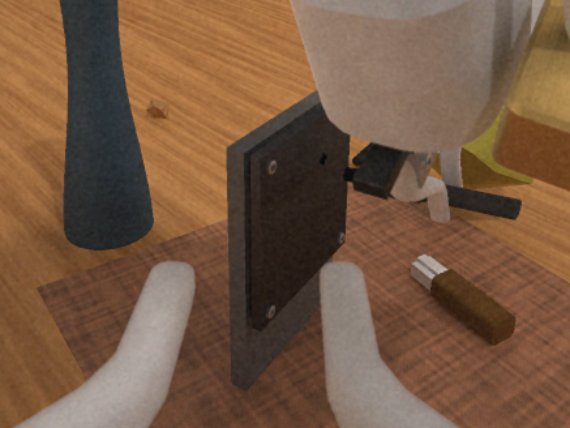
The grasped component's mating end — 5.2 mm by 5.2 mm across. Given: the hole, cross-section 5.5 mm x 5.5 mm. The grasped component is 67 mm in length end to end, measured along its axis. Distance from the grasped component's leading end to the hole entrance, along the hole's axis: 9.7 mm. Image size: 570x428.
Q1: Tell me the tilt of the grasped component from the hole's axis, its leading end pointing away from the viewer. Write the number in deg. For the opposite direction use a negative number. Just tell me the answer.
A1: 7

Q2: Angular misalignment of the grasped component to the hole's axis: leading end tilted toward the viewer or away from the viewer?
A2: Away

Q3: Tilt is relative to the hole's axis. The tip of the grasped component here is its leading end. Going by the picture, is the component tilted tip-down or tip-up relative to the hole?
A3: tip-down

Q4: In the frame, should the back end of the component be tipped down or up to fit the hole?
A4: down

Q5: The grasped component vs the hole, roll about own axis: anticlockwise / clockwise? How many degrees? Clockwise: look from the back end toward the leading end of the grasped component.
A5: Can't tell exactly from this view: somewhere between 8° clockwise and 37° anticlockwise. I'd look again from closer, or from another side.

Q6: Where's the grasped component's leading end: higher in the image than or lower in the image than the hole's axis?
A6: Lower

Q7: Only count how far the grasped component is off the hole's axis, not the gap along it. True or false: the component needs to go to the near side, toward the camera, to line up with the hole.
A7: True

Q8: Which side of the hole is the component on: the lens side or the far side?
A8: the far side

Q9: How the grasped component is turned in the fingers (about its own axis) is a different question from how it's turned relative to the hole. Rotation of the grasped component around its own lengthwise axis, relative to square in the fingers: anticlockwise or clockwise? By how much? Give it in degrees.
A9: Can't tell exactly from this view: probably between 26° clockwise and 19° anticlockwise. I'd look again from closer, or from another side.

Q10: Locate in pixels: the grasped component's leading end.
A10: [346, 173]

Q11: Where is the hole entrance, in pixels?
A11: [323, 159]

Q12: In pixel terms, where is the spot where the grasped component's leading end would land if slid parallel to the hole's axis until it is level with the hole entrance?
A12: [324, 167]
